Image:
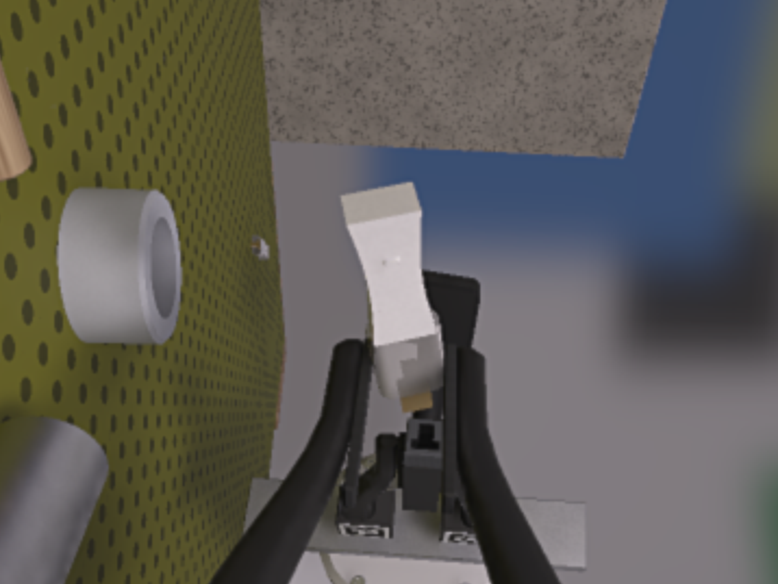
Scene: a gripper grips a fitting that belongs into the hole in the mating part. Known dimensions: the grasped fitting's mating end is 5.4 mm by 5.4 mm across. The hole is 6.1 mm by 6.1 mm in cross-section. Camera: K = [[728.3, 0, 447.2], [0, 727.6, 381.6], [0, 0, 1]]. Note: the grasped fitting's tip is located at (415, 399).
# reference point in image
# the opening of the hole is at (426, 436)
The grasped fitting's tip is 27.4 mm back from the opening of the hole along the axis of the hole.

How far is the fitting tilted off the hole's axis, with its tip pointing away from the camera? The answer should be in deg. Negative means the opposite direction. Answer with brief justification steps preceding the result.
Tip at (415, 399)
30 mm back along its center line: (392, 273)
If it were straight, that would be at (421, 294)
The difference has a component of 20.9 px away from the camera
At about 5.39 px/mm, that's 20.9 / 5.39 = 3.9 mm
Its tail end leans asin(3.9 / 30) = 7° that way, so its tip points toward the camera
So: -7

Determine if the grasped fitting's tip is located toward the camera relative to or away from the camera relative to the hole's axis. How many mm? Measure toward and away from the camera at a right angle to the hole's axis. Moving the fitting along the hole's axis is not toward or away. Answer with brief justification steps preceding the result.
Tip at (415, 399), hole at (426, 436)
Gap along the axis ≈ 27.4 mm
Pushed straight in, it lands at (411, 464)
Its miss has a component of 28.8 px toward the camera
Scale that way ≈ 4.23 px/mm
Offset = 28.8 / 4.23 = 6.8 mm
So: toward, 6.8 mm

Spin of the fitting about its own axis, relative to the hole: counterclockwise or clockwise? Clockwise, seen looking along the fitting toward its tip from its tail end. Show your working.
Across its tip, its midline runs from (400, 402) to (430, 395)
Matched to the hole, that would run from (400, 399) to (430, 399)
So it's rolled about 15° counterclockwise
So: counterclockwise
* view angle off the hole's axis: 27 deg
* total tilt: 11 deg
